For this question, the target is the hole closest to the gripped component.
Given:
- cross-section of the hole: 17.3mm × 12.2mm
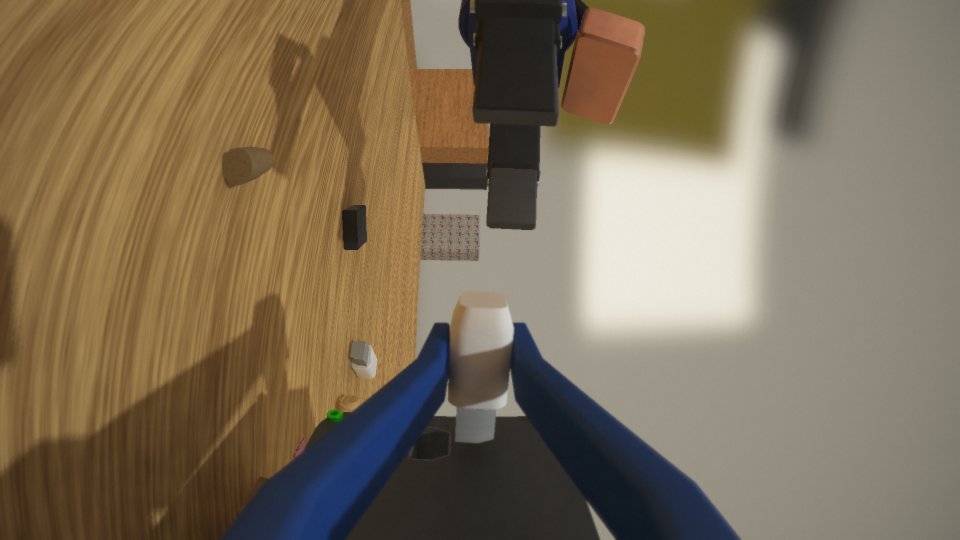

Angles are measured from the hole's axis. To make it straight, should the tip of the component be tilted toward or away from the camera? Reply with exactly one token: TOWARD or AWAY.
AWAY

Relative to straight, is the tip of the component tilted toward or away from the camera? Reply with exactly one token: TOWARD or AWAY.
TOWARD

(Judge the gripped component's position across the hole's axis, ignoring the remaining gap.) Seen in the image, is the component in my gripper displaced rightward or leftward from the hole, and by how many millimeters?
Rightward, 14.6 mm

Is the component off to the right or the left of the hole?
It's off to the right.

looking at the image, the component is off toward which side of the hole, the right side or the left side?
the right side

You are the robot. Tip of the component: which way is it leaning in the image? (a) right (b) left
b
